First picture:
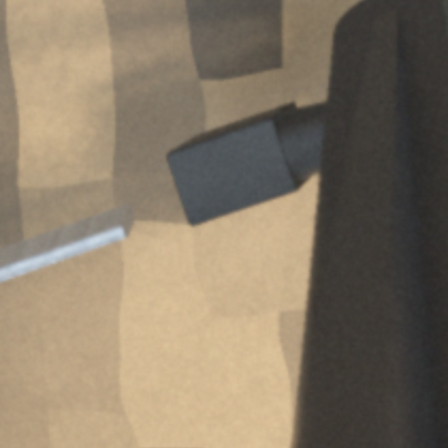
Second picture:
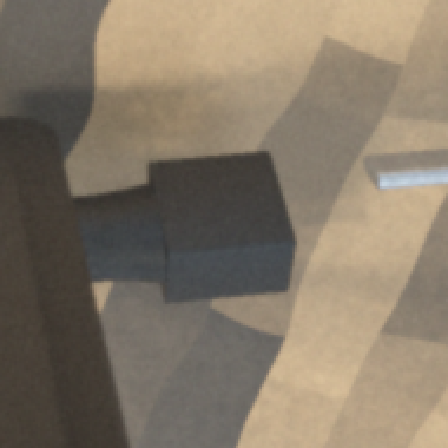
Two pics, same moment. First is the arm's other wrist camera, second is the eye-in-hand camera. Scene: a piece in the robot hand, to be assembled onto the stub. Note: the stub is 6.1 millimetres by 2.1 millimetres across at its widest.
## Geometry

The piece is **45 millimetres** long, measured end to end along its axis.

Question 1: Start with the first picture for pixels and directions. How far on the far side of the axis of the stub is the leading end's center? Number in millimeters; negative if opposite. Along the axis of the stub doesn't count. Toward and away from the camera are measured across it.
-3.9
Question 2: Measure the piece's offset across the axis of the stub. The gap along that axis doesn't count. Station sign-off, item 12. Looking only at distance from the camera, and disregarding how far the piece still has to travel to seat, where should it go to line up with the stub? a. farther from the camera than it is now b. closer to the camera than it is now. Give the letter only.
a
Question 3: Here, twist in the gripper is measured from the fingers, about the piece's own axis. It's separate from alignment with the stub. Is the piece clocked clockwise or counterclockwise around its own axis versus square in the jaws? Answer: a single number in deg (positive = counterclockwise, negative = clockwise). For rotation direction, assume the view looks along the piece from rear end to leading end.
-23
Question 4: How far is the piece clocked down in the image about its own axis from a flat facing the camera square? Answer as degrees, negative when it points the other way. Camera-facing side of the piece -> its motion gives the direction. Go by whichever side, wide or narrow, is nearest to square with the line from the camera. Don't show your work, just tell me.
6
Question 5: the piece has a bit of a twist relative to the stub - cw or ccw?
cw
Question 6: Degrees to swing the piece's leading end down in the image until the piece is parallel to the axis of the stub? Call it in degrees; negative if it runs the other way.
0
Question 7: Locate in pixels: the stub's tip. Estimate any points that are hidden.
(128, 220)
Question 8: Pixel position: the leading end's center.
(193, 179)
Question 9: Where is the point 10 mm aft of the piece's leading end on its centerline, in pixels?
(266, 154)
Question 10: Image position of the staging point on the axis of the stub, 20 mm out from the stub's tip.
(270, 170)
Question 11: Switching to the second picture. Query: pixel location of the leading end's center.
(279, 220)
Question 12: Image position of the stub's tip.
(371, 172)
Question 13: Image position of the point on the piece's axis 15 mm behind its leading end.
(147, 233)
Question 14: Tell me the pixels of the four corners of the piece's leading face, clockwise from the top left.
(269, 147), (298, 242), (289, 294), (262, 200)
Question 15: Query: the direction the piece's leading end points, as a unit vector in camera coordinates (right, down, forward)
[1.00, -0.09, 0.03]
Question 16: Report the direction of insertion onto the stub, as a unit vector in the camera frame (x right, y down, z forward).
[1.00, -0.09, 0.02]
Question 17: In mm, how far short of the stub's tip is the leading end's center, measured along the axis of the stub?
11.2 mm
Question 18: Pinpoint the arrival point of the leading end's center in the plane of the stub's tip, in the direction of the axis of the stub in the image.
(377, 211)
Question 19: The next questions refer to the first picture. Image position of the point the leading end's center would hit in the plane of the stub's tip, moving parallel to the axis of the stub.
(112, 207)
